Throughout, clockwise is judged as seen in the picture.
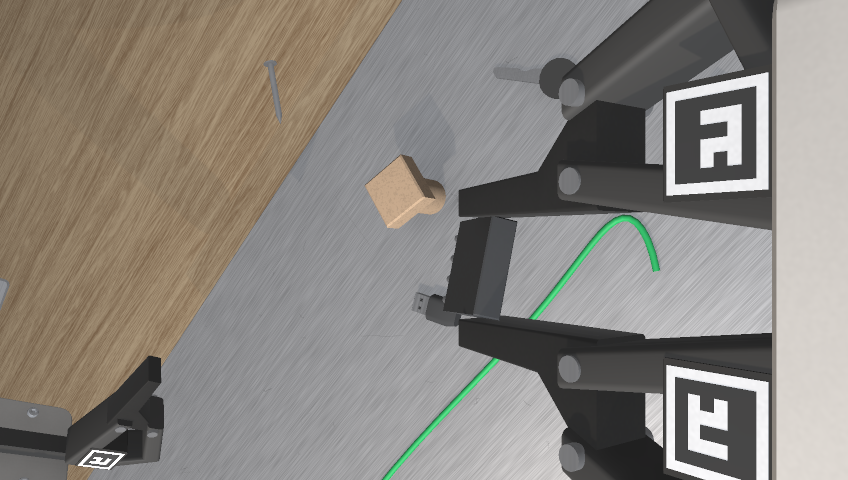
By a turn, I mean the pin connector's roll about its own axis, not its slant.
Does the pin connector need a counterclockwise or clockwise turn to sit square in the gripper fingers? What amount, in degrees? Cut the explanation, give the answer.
13 deg counterclockwise
